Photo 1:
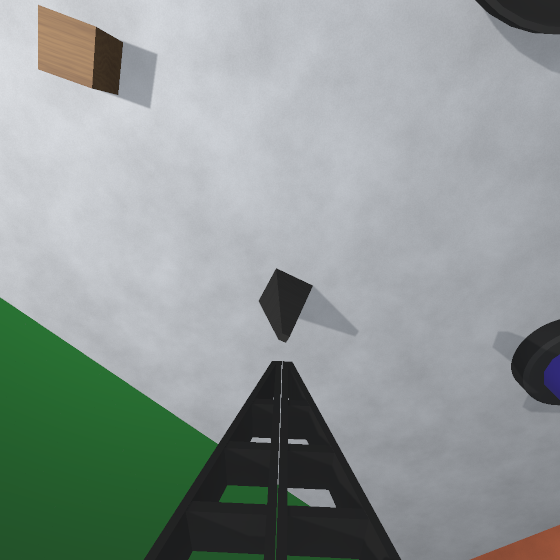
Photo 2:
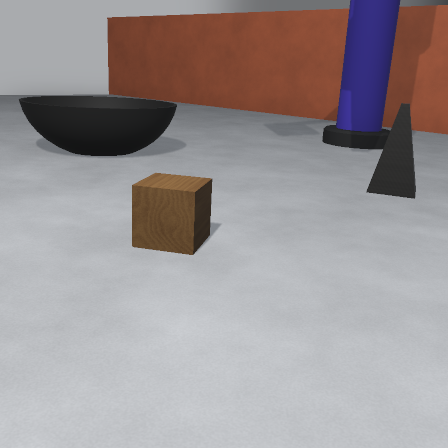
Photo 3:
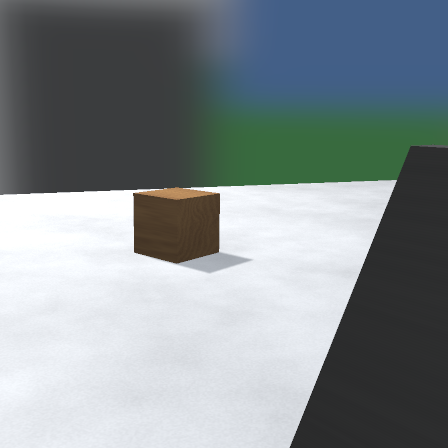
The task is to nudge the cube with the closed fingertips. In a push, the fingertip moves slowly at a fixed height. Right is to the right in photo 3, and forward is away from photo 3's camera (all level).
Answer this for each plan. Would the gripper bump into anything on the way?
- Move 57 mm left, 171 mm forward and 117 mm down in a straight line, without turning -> No
